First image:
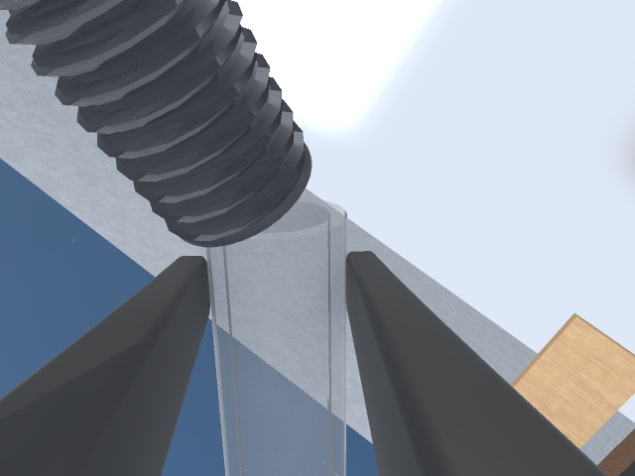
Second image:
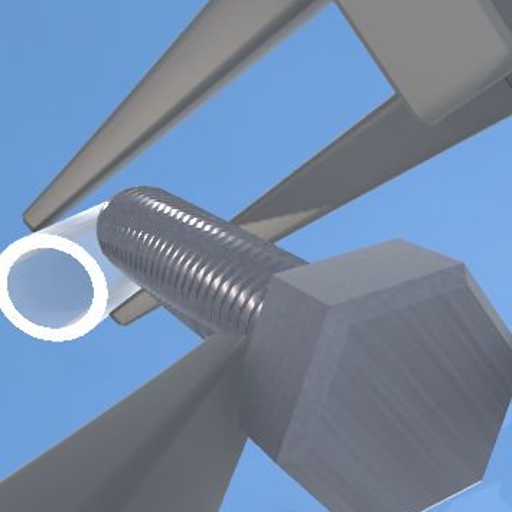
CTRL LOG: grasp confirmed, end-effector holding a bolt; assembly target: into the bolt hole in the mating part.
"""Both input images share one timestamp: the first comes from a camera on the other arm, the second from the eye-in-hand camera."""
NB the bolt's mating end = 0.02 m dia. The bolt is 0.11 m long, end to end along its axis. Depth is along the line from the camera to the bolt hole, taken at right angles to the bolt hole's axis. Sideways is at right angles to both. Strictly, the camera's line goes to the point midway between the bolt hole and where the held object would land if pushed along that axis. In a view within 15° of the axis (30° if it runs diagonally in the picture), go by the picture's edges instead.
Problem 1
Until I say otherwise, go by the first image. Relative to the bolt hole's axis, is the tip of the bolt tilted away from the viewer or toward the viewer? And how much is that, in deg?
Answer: away, 26 deg
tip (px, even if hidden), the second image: [141, 228]
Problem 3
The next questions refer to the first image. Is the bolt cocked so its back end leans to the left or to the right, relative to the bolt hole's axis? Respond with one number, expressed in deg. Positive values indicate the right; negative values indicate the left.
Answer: -23
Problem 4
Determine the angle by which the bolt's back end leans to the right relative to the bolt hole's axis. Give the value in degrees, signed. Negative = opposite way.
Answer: -23
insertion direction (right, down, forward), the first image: [0.01, 0.94, 0.34]
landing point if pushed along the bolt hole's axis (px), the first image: [247, 289]
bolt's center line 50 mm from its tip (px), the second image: [228, 284]
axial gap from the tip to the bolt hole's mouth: 13.7 mm
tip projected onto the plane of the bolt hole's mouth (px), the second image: [160, 217]
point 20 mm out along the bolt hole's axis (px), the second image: [10, 313]
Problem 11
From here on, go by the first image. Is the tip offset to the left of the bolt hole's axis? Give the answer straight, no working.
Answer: yes
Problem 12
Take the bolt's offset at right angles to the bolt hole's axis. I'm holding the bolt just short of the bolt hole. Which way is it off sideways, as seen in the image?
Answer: Left.
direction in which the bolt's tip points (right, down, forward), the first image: [0.36, 0.62, 0.69]
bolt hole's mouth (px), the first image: [275, 215]
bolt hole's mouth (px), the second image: [50, 288]
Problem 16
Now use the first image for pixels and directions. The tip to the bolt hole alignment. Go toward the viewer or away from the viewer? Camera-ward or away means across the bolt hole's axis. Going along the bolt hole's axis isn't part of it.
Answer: away
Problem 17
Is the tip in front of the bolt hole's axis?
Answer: yes
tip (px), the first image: [241, 188]
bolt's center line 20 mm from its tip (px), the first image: [149, 49]
